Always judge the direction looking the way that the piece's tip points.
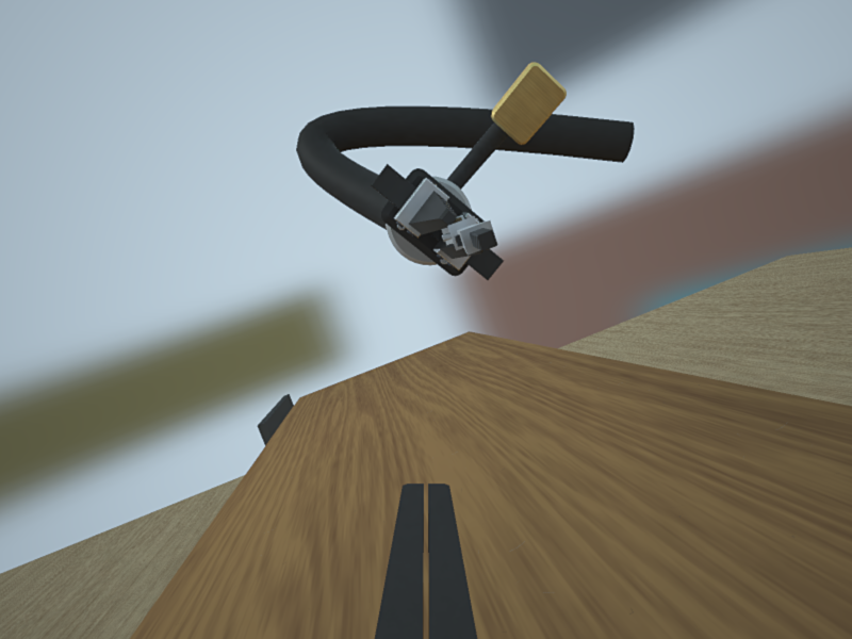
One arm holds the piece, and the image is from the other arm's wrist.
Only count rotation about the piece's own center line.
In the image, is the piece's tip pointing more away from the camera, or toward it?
toward
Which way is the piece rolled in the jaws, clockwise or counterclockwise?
counterclockwise
